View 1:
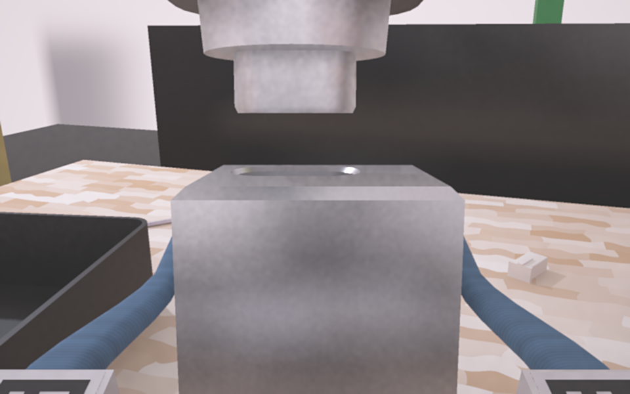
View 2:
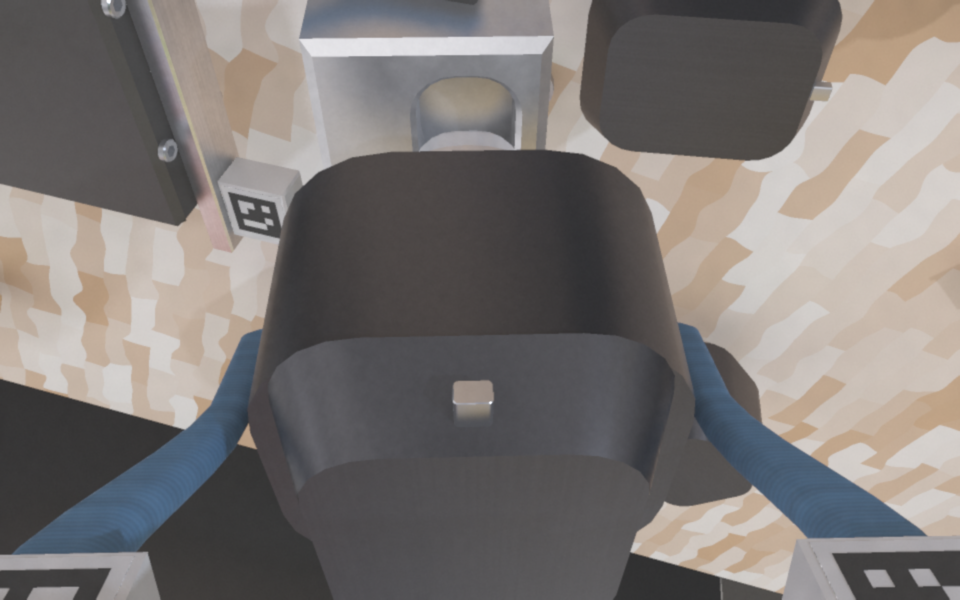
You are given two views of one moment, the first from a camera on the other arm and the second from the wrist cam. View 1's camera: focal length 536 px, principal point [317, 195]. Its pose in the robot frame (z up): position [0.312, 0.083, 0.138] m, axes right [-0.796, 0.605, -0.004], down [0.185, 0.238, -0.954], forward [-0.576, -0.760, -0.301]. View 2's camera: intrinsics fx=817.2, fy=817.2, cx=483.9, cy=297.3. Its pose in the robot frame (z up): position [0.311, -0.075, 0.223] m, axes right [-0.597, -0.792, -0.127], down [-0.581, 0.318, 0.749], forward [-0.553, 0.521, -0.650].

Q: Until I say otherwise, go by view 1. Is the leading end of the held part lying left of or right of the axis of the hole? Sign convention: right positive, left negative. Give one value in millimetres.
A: 0.0
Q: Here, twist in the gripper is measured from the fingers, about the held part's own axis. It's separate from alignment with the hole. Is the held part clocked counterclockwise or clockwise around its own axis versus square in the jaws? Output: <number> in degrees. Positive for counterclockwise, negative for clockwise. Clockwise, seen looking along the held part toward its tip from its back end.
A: 0
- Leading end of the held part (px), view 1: [295, 112]
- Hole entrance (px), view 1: [295, 170]
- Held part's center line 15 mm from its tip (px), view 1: [295, 38]
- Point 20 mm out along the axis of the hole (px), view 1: [295, 73]
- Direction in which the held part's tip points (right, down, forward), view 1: [0.00, 0.99, 0.15]
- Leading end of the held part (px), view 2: [467, 187]
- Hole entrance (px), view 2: [466, 141]
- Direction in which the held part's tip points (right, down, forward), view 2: [-0.03, -0.76, 0.65]
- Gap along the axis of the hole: 12.1 mm
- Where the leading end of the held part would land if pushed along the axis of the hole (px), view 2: [466, 141]
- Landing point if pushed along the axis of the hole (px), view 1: [295, 170]
